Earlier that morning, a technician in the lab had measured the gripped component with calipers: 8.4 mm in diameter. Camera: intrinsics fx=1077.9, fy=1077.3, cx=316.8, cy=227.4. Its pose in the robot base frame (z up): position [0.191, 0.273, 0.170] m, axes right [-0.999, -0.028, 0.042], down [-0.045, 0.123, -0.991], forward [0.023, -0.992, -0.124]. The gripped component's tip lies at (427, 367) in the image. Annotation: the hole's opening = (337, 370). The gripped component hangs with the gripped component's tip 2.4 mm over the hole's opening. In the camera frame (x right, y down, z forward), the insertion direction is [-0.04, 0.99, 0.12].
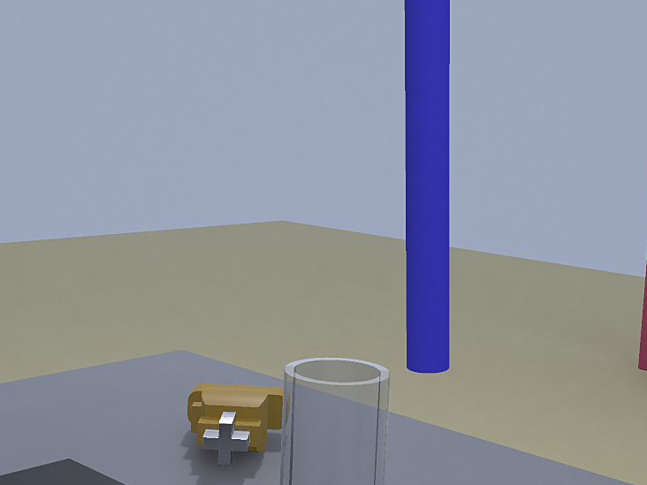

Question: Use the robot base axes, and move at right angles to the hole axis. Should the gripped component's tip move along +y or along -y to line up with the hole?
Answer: -y
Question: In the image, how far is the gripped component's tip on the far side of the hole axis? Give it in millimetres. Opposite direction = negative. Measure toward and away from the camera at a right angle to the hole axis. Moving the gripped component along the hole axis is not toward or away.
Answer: -2
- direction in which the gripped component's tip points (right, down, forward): [0.02, 0.99, 0.17]
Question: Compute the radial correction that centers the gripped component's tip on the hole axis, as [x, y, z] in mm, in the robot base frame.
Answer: [17.9, -3.0, 0.0]
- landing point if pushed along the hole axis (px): (427, 378)
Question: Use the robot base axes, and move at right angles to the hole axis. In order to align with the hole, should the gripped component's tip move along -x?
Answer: no
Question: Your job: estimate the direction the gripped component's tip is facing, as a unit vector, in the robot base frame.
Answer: [-0.06, -0.05, -1.00]
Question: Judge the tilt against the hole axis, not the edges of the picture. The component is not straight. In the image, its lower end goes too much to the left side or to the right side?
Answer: right
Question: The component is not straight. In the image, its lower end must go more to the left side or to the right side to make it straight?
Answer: left
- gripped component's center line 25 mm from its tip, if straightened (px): (434, 242)
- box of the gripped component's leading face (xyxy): [406, 360, 449, 373]
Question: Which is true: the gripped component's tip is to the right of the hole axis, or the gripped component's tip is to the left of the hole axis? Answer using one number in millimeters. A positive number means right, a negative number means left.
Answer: 18
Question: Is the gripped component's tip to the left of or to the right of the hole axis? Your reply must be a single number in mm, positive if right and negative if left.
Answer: 18
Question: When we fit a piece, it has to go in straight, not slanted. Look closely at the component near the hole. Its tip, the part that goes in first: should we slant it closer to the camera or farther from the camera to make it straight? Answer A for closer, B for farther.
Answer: A
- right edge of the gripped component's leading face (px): (449, 367)
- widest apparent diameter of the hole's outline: 87 px
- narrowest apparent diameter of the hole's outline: 22 px
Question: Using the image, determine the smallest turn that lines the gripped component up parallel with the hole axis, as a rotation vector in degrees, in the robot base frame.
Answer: [3, -3, 0]
